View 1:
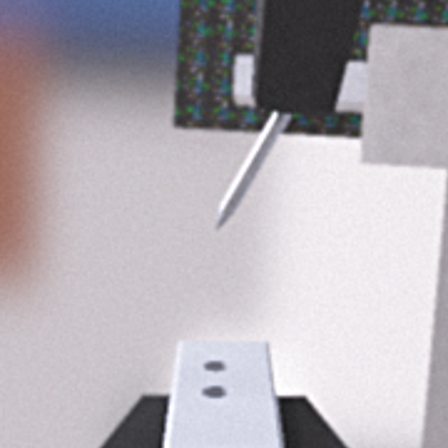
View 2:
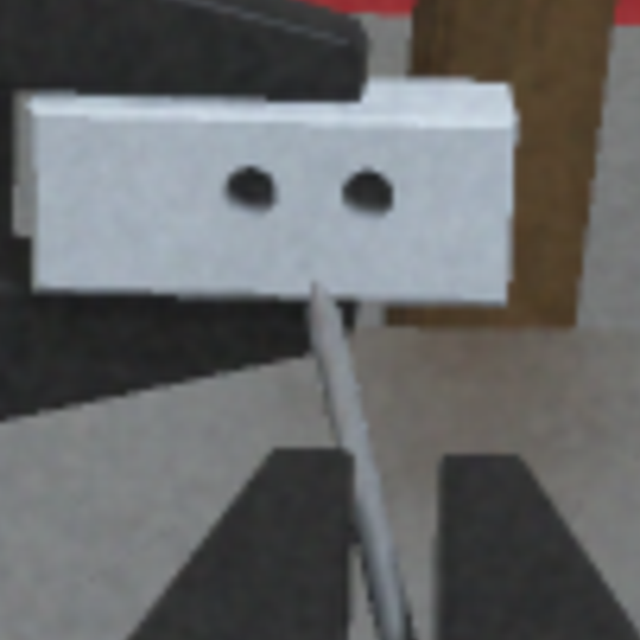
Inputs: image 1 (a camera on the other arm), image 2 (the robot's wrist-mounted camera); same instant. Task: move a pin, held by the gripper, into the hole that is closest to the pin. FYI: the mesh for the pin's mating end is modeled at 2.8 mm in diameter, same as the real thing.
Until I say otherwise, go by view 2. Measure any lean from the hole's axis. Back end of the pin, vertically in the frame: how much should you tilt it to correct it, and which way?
31°, up
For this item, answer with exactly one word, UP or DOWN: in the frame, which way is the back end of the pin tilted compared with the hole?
DOWN
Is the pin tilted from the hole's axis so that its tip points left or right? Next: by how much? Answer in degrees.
left, 12°
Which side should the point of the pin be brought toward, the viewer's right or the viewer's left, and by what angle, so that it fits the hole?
The viewer's right, 12°
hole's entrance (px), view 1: (215, 366)
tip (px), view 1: (215, 229)
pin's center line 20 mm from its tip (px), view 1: (273, 130)
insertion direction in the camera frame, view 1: [0.00, 0.95, 0.32]
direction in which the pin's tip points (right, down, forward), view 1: [-0.51, 0.86, 0.07]
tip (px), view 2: (314, 279)
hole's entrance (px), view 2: (367, 196)
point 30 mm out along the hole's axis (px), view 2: (360, 288)
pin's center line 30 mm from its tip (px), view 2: (382, 577)
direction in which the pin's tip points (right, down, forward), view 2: [-0.18, -0.72, 0.67]
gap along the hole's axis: 27.7 mm
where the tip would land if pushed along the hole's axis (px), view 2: (327, 195)
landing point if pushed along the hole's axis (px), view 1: (216, 374)
